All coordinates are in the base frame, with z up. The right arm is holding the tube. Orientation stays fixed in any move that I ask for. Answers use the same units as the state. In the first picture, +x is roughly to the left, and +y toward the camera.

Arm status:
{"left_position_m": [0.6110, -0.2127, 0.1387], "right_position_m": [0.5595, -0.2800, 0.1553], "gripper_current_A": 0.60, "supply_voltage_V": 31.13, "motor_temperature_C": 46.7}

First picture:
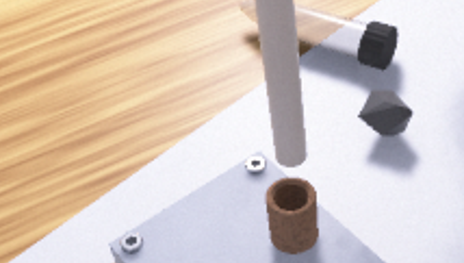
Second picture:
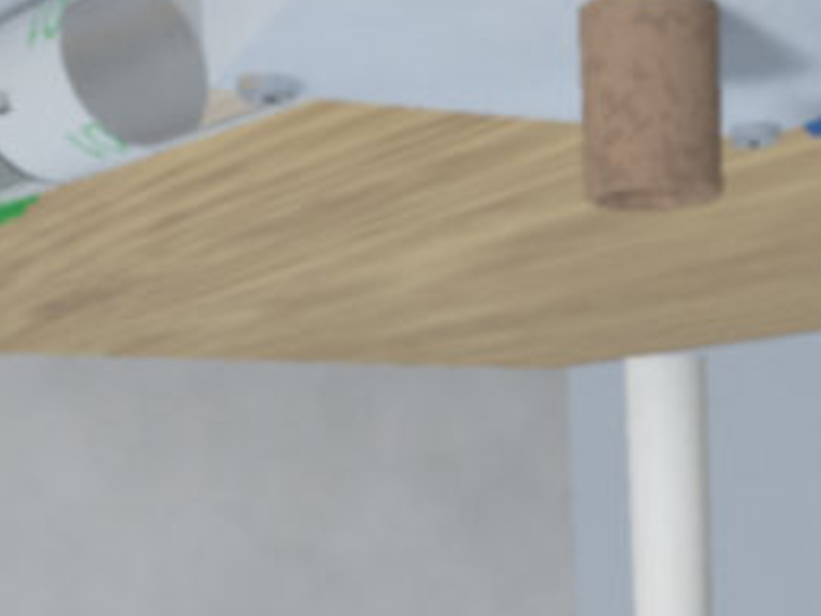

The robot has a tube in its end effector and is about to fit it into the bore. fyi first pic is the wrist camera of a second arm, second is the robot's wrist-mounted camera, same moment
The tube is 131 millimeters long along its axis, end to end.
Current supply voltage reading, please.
31.13 V
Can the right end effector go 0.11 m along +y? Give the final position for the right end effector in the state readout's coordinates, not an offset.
[0.5595, -0.1700, 0.1553]
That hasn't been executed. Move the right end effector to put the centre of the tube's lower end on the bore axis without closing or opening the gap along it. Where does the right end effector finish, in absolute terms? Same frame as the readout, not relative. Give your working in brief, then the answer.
Now at [0.5595, -0.2800, 0.1553]
Move by [0.0011, 0.0002, 0.0000]
x: 0.5595 + 0.0011 = 0.5606
y: -0.2800 + 0.0002 = -0.2798
z: 0.1553 + 0.0000 = 0.1553
Answer: [0.5606, -0.2798, 0.1553]
